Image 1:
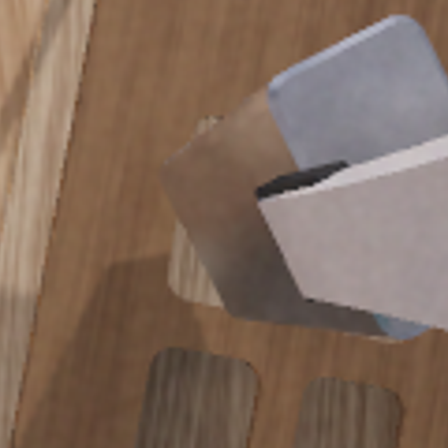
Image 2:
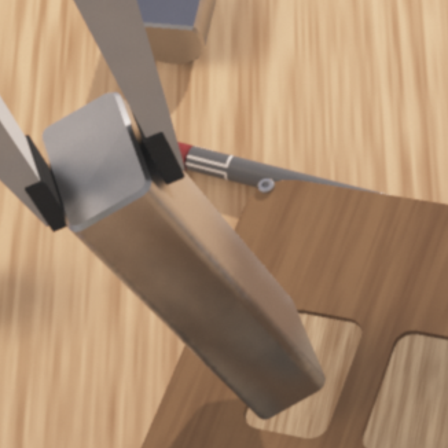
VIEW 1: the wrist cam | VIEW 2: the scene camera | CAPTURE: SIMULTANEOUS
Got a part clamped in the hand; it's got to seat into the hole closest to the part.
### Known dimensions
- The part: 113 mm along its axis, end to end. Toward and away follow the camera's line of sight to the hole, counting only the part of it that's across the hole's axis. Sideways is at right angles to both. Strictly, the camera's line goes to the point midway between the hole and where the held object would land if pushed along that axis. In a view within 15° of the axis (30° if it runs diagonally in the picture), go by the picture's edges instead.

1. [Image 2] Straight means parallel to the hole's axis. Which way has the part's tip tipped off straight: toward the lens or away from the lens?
Toward the lens, by 5°.
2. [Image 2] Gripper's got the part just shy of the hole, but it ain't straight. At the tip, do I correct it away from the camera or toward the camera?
Away
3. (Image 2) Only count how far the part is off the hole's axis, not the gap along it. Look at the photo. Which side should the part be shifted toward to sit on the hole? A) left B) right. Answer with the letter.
B
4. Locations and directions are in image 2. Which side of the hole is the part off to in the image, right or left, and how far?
Left, 5.8 mm
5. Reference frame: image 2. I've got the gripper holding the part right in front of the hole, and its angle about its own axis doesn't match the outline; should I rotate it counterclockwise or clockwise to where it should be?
Rotate it 39° clockwise.
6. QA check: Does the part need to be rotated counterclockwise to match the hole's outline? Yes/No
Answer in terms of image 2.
No
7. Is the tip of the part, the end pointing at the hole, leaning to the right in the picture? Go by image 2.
Yes
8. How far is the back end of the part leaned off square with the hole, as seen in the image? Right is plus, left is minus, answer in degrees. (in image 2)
-10°
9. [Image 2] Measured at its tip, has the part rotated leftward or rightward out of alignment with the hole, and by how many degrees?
Rightward, 10°
